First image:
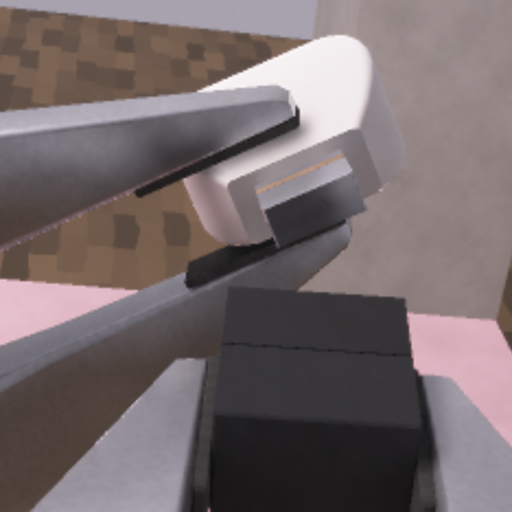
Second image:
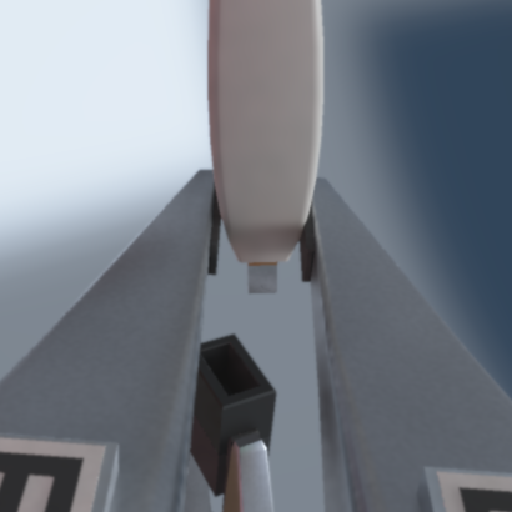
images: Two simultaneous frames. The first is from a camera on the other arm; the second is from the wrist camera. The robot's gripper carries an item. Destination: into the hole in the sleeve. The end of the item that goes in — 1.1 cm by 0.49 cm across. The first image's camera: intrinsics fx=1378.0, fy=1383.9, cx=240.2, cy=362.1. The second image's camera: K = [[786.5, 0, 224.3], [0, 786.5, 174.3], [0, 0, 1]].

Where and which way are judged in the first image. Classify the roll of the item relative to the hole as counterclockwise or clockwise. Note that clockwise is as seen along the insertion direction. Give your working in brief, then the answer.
Across its tip, its midline runs from (271, 228) to (358, 191)
Matched to the hole, that would run from (268, 208) to (361, 211)
So it's rolled about 26° clockwise
Answer: clockwise
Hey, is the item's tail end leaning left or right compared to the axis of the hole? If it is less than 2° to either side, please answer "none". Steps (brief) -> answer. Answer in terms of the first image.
Tip at (315, 210)
30 mm back along its center line: (289, 151)
If it were straight, that would be at (314, 119)
The difference has a component of 25.2 px left
At about 7.63 px/mm, that's 25.2 / 7.63 = 3.3 mm
Its tail end leans asin(3.3 / 30) = 6° that way, so its tip points right
Answer: left
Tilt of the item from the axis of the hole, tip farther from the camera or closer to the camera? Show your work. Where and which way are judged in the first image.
Tip at (315, 210)
30 mm back along its center line: (289, 151)
If it were straight, that would be at (314, 119)
The difference has a component of 30.6 px farther from the camera
At about 7.29 px/mm, that's 30.6 / 7.29 = 4.2 mm
Its tail end leans asin(4.2 / 30) = 8° that way, so its tip points closer to the camera
Answer: closer
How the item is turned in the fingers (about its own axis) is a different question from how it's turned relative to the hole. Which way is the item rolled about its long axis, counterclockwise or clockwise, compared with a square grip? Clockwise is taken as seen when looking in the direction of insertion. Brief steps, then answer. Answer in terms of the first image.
Across its tip, its midline runs from (271, 228) to (358, 191)
Square in the fingers, that would run from (273, 231) to (357, 189)
So it's rolled about 3° counterclockwise
Answer: counterclockwise
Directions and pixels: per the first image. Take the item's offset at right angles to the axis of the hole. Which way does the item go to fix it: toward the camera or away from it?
Away from the camera, 4.9 mm.
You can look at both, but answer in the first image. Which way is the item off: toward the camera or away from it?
Toward the camera, 4.9 mm.
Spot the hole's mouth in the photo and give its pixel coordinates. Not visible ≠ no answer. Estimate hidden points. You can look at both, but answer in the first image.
(312, 340)
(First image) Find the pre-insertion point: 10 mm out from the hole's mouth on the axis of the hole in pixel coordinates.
(312, 295)
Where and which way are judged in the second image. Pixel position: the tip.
(261, 271)
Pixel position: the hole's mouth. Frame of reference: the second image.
(228, 367)
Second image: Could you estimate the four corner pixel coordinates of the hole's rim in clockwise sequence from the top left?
(199, 351), (229, 342), (259, 385), (228, 395)
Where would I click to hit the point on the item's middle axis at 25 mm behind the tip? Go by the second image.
(261, 160)
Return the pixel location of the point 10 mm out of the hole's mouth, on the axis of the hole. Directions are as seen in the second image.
(232, 327)
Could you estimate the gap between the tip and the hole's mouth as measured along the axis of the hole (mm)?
21.3
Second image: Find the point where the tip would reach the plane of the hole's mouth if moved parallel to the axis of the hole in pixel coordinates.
(252, 361)
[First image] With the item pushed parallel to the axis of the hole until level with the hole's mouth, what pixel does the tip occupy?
(315, 296)
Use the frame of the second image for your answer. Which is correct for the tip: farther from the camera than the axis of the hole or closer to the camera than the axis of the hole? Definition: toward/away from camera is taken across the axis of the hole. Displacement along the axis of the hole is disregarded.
farther
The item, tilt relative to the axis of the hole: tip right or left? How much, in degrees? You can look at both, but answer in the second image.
4° right
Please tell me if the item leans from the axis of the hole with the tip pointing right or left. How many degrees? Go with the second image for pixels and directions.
4° right
